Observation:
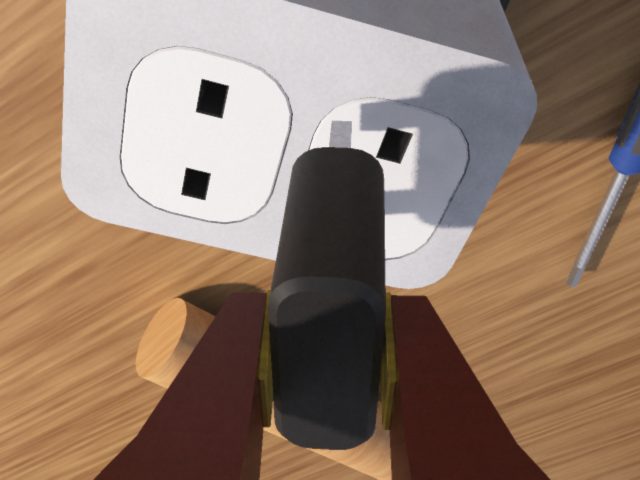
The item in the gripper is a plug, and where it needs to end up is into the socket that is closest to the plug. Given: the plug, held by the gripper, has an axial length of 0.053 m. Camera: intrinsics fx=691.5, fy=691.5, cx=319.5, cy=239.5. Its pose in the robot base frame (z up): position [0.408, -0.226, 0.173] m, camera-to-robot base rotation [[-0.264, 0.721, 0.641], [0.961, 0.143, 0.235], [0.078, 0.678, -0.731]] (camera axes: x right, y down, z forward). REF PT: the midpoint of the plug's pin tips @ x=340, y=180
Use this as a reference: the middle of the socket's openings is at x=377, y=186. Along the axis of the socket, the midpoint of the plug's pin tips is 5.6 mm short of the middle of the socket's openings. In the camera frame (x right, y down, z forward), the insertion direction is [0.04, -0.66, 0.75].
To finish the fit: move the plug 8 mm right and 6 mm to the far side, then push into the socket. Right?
Not yet. Swing the plug's tail end 2 degrees to the far side, pivoting on its tip. Turn it 15 degrees clockwise, as seen from its tail end. Then make that move, and guide it straight in.

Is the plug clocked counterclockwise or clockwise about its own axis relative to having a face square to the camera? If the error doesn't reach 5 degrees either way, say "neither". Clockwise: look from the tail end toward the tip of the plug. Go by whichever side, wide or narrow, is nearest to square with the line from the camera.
neither

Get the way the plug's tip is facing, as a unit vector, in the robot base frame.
[0.03, 0.16, -0.99]

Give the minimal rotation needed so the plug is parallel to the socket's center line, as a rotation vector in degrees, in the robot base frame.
[-2, 2, 0]

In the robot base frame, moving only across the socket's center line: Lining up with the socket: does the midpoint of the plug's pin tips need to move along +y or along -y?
+y
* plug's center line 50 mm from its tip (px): x=326, y=365
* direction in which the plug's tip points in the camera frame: [0.07, -0.63, 0.78]
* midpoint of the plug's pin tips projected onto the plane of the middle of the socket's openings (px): x=340, y=164
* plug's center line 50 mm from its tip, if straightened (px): x=334, y=374
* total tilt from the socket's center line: 3 degrees
